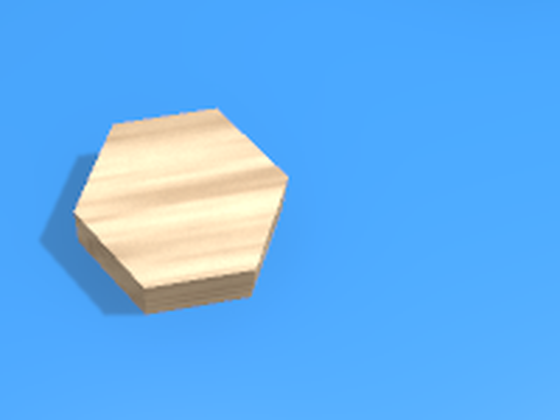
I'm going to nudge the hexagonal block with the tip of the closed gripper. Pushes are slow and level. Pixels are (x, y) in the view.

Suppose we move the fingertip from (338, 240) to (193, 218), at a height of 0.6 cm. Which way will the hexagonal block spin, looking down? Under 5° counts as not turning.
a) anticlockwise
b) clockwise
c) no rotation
c
